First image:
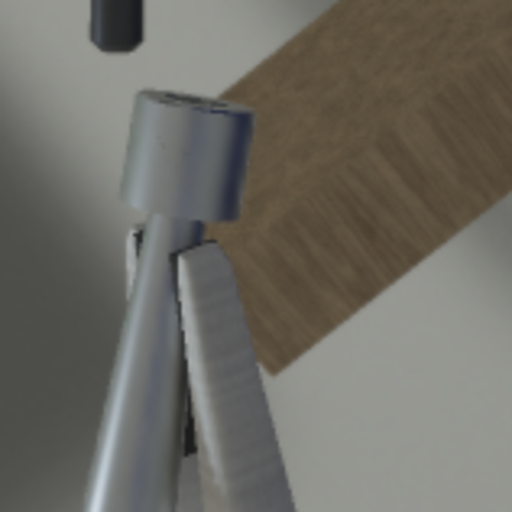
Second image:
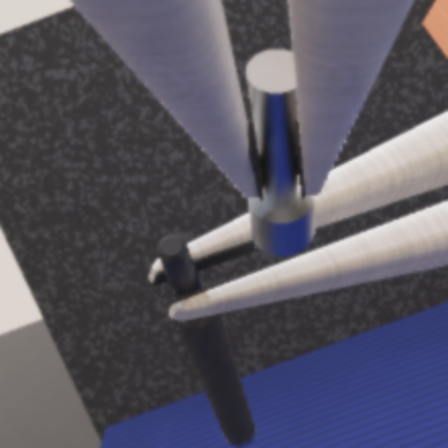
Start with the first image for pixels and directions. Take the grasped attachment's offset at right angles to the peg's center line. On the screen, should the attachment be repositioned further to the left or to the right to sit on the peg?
It should be repositioned further to the left.
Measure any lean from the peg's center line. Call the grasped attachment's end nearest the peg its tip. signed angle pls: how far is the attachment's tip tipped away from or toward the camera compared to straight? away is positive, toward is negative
+6.4°
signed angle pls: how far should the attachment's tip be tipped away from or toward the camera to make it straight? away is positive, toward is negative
-6.4°
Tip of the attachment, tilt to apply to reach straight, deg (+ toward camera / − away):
6.4°
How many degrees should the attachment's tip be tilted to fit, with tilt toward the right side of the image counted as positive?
-8.2°
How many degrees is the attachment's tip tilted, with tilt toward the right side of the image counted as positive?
8.2°
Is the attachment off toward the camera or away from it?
toward
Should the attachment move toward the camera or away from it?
away
